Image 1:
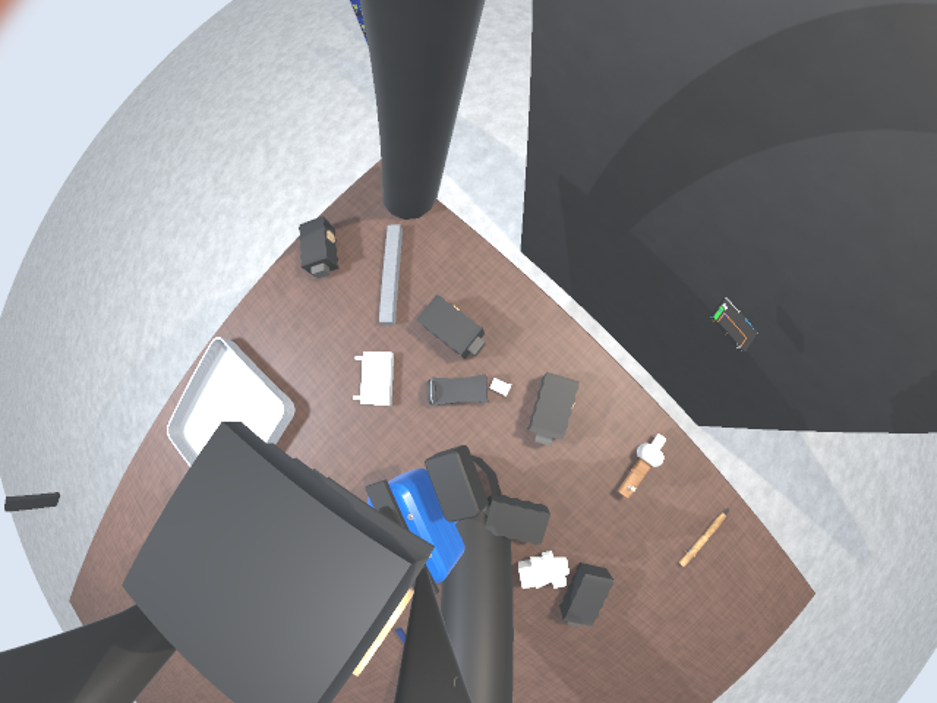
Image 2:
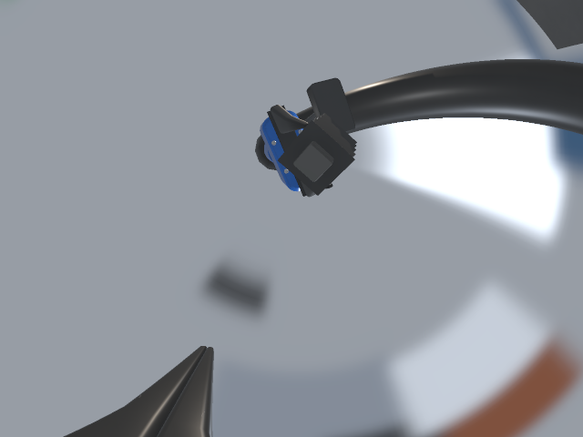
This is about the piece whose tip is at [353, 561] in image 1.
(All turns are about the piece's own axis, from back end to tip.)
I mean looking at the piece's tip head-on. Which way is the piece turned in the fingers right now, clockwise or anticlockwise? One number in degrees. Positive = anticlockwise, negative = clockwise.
28

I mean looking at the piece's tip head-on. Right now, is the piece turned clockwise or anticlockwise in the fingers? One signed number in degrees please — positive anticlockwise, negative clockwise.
28

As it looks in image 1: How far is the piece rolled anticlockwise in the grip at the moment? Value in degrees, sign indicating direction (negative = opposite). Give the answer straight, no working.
-28

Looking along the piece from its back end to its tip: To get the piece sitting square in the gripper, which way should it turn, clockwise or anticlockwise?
anticlockwise
